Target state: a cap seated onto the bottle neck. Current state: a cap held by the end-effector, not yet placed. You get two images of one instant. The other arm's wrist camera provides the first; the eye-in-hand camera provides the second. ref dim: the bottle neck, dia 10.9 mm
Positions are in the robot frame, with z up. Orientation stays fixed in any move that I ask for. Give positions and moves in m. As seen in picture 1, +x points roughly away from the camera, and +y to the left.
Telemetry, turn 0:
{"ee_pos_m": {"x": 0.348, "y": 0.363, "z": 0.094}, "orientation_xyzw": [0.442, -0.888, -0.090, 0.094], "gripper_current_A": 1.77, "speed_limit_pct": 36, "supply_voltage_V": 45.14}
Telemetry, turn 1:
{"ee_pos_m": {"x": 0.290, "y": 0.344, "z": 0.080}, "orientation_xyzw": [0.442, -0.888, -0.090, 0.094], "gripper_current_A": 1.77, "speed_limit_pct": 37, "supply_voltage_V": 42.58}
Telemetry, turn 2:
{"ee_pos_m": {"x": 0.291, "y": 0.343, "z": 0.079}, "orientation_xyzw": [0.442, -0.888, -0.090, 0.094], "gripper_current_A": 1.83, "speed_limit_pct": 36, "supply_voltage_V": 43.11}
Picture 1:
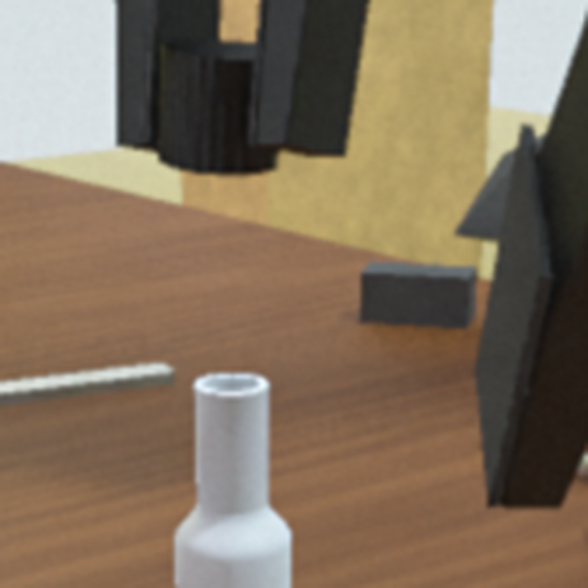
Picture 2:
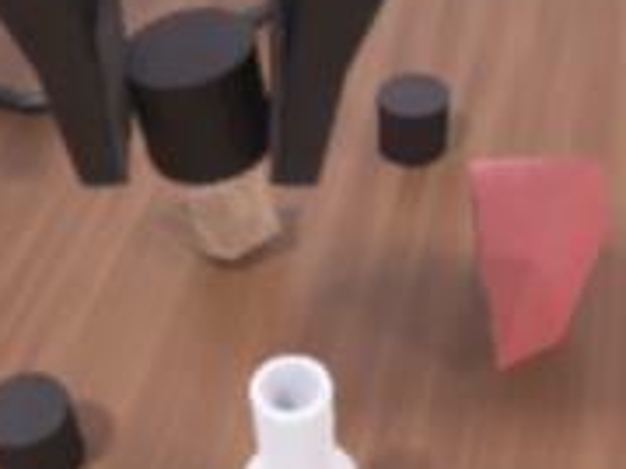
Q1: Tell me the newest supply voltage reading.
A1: 43.11 V

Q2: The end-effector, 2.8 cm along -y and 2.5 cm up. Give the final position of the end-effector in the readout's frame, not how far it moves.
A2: {"x": 0.291, "y": 0.315, "z": 0.104}
